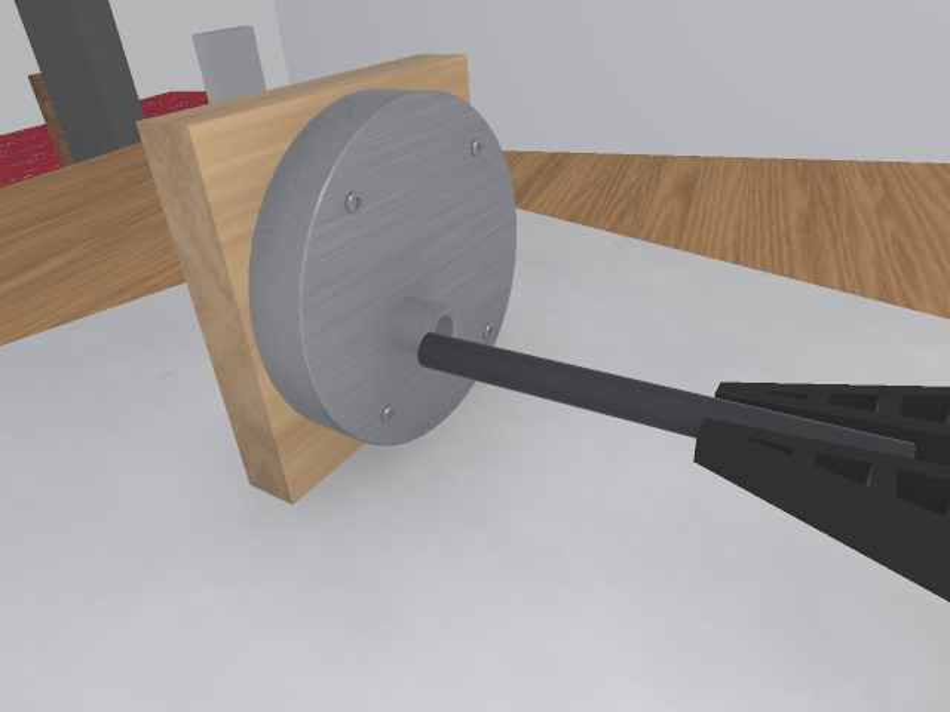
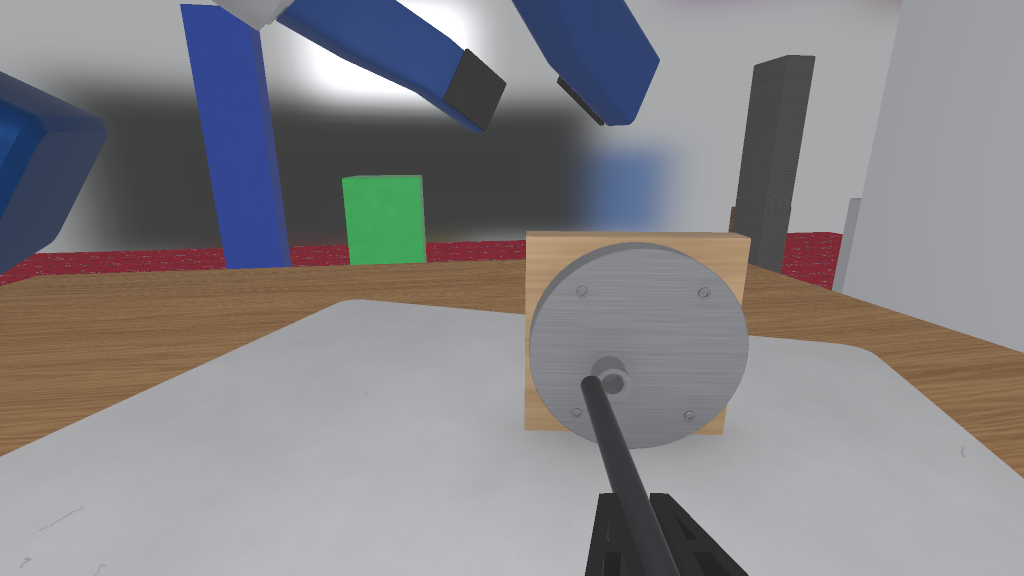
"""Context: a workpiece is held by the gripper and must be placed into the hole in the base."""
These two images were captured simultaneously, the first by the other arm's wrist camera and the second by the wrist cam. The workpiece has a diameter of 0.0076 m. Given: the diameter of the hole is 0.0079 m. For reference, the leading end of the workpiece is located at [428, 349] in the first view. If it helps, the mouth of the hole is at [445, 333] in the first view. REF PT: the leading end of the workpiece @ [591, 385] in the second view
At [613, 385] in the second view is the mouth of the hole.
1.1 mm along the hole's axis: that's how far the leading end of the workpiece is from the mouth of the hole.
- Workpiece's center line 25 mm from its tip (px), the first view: [535, 376]
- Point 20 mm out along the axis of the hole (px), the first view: [525, 354]
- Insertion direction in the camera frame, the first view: [-0.84, -0.23, 0.49]
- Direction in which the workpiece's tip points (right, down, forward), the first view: [-0.86, -0.21, 0.46]
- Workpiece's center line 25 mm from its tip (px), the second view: [605, 424]
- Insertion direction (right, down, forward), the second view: [0.04, -0.27, 0.96]
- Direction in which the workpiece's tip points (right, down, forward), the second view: [0.00, -0.27, 0.96]
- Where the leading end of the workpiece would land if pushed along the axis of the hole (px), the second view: [590, 383]
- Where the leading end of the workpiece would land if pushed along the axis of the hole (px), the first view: [423, 348]

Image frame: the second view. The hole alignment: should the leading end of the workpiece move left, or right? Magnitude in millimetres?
Right, 7.5 mm

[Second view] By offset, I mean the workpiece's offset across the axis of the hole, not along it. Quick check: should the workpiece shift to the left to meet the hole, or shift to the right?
It should shift to the right.

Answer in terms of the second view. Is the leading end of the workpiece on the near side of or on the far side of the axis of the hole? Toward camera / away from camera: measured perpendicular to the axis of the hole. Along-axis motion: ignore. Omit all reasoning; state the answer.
Near side

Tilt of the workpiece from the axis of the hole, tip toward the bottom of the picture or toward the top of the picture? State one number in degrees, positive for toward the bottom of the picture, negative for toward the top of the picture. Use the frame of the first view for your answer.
1

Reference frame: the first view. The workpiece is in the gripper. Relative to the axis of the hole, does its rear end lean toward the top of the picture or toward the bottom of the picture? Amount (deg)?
Up, 1 deg

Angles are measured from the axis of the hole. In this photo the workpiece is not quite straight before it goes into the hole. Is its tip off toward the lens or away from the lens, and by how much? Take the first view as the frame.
Toward the lens, 2°
